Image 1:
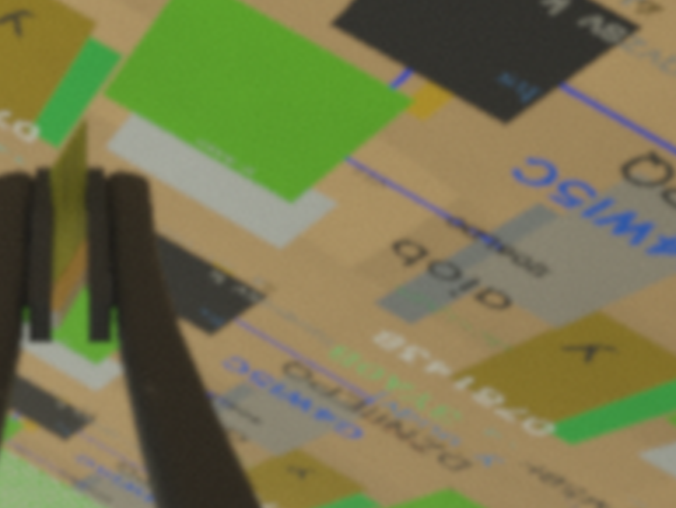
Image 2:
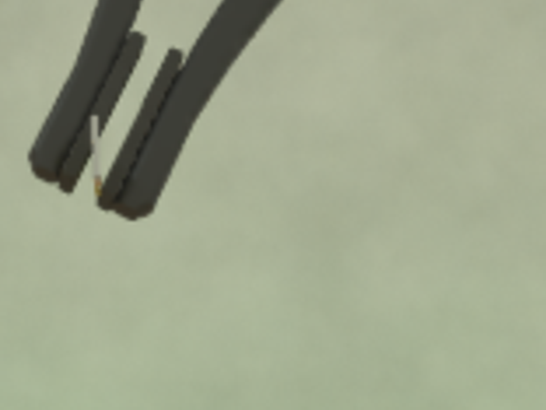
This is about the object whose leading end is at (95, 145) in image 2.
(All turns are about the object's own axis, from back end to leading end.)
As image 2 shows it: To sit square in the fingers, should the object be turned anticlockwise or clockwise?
Clockwise
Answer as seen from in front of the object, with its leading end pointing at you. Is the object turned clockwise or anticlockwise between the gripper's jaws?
Anticlockwise
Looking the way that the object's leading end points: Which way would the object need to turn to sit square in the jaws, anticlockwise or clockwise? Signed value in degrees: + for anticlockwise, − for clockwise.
27
